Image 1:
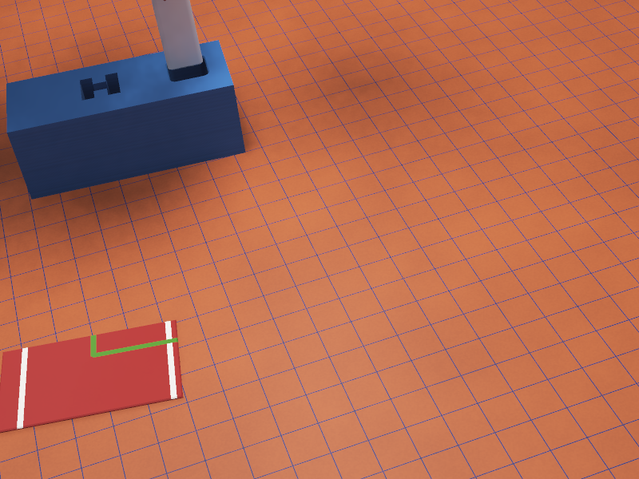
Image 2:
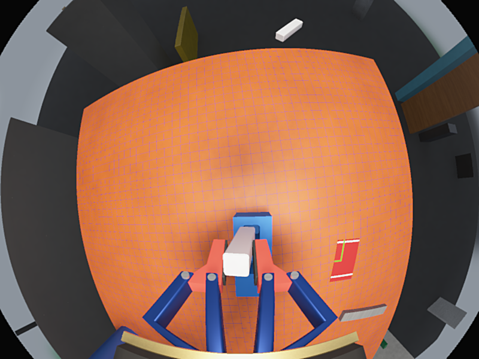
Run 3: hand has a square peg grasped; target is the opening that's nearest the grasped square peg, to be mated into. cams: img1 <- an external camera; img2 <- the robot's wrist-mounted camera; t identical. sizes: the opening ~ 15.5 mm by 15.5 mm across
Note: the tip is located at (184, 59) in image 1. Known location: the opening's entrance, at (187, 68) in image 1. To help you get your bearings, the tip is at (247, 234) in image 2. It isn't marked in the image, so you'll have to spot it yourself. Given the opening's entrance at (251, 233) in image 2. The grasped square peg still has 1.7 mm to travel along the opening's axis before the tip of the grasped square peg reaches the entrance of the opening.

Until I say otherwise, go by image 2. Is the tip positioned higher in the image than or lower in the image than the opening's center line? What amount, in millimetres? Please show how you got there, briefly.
Tip at (247, 234), opening at (251, 233)
Gap along the axis ≈ 1.7 mm
Pushed straight in, it lands at (247, 233)
Its miss has a component of 0.4 px toward the bottom of the picture
Scale that way ≈ 1.02 px/mm
Offset = 0.4 / 1.02 = 0.4 mm
Answer: lower, 0.4 mm
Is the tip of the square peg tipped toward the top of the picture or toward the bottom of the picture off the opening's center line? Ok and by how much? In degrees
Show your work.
Tip at (247, 234)
50 mm back along its center line: (239, 254)
If it were straight, that would be at (243, 253)
The difference has a component of 1.2 px toward the bottom of the picture
At about 1.41 px/mm, that's 1.2 / 1.41 = 0.9 mm
Its tail end leans asin(0.9 / 50) = 1° that way, so its tip points toward the top of the picture
Answer: up, 1 degree
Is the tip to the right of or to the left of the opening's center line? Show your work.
Tip at (247, 234), opening at (251, 233)
Gap along the axis ≈ 1.7 mm
Pushed straight in, it lands at (247, 233)
Its miss has a component of 4.2 px to the left
Scale that way ≈ 1.07 px/mm
Offset = 4.2 / 1.07 = 3.9 mm
Answer: left
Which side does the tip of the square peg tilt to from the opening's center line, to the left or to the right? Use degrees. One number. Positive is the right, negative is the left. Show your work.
Tip at (247, 234)
50 mm back along its center line: (239, 254)
If it were straight, that would be at (243, 253)
The difference has a component of 4.0 px to the left
At about 1.56 px/mm, that's 4.0 / 1.56 = 2.6 mm
Its tail end leans asin(2.6 / 50) = 3° that way, so its tip points to the right
Answer: 3
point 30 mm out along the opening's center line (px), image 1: (173, 1)
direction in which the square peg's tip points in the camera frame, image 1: [0.12, 0.77, 0.63]
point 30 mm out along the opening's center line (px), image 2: (250, 243)
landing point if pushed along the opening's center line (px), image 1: (185, 63)
